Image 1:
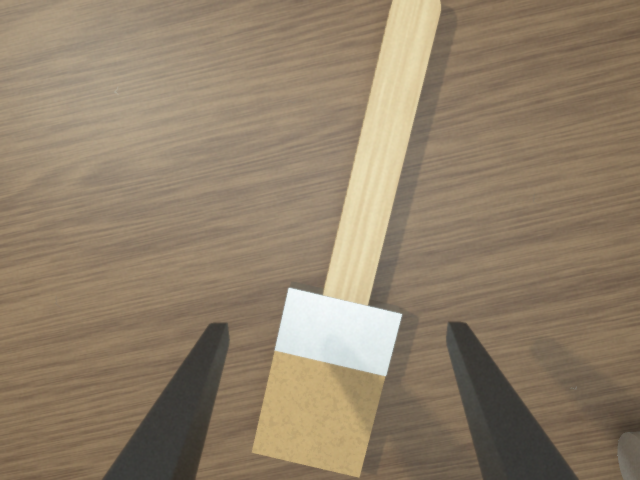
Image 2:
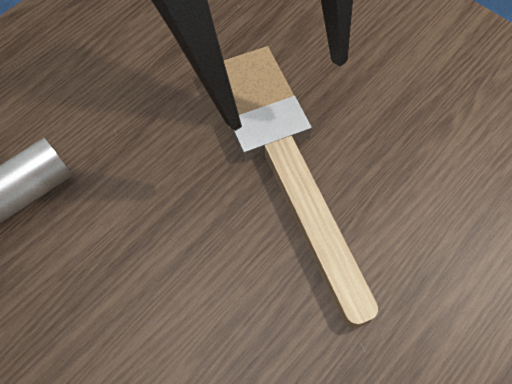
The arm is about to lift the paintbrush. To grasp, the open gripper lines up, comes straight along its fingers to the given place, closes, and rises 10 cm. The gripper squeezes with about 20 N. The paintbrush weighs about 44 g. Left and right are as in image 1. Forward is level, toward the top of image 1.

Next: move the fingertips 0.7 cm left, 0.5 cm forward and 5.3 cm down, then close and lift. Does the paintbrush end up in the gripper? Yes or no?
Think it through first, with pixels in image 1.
Open fingertips: (238, 278) and (400, 277)
Their height above the table: 0.8 cm
Way in: clear.
The fingers overlap it by 0.7 cm from their tips.
Width at the pads: 3.4 cm
Once gripped, the pads press on it about 10° from head-on.
Weight: about 44 g
Center of mass: (347, 286)
The pads can hold that.
Answer: Yes

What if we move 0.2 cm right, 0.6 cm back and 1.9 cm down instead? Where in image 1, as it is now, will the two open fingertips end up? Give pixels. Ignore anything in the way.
(247, 331) and (441, 330)

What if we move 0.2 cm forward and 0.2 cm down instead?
(229, 324) and (445, 323)

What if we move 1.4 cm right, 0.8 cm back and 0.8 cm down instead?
(278, 347) and (486, 347)

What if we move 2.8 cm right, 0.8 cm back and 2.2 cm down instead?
(324, 334) and (516, 334)

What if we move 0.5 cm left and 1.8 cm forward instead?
(210, 272) and (431, 271)
